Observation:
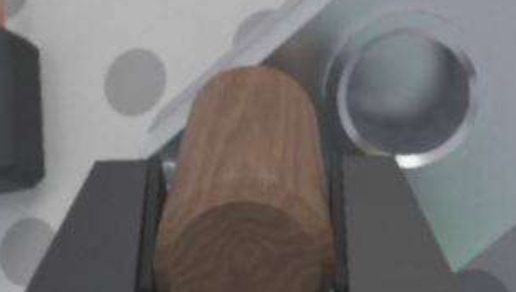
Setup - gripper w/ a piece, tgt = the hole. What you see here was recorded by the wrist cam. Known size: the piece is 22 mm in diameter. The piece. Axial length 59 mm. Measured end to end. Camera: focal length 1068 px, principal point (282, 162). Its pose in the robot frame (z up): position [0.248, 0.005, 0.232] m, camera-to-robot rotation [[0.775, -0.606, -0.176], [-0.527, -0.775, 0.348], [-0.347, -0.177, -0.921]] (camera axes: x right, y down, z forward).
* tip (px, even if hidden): (252, 125)
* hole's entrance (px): (408, 97)
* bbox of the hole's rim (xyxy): [346, 35, 471, 158]
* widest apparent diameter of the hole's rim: 127 px
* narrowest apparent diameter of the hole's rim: 121 px
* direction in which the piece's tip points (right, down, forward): [-0.01, -0.32, 0.95]

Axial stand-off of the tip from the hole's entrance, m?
Can't tell exactly from nearly end-on: roughly 0.0040 to 0.0240 m. A look from the side would settle it.
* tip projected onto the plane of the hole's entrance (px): (253, 112)
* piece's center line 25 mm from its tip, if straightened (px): (247, 162)

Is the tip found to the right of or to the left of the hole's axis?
left

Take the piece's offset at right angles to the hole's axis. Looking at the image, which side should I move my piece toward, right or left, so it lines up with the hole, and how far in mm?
Right, 27.9 mm

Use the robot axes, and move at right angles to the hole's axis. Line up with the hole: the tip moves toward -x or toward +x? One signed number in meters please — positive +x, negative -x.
0.0233

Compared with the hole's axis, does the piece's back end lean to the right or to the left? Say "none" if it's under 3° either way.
none

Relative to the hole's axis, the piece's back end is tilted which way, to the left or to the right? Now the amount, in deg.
1° right

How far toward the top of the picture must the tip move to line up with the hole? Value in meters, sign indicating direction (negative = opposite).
0.0027

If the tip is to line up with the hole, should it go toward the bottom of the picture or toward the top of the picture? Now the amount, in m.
0.0027 m up

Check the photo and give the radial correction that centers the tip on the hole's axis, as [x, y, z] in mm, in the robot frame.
[23.3, -12.9, -8.6]

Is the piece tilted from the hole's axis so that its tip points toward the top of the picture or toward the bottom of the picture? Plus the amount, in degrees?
4° up

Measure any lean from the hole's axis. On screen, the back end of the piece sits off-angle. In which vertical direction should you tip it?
Up

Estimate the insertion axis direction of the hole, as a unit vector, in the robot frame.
[-0.02, 0.53, -0.85]

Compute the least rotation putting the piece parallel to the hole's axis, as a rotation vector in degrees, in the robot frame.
[-4, 2, 1]
